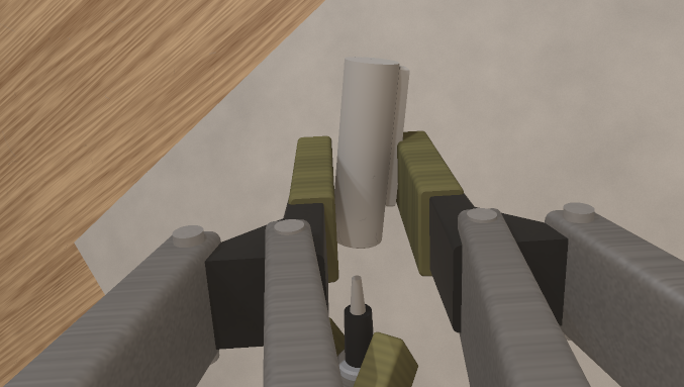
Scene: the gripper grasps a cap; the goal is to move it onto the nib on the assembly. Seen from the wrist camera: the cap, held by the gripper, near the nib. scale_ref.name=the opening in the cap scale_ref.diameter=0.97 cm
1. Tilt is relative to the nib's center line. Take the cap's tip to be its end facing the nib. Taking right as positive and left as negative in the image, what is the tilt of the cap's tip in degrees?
-7°
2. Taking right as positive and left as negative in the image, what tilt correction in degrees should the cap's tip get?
7°
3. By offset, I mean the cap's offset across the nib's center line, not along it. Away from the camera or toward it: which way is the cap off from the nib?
toward
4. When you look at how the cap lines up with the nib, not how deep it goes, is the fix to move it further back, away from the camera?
Yes
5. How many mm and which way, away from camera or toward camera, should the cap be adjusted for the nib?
4.5 mm away from the camera.
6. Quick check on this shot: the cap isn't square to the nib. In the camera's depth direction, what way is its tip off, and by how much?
Toward the camera, 2°
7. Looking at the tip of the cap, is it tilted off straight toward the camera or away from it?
Toward
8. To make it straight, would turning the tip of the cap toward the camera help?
No
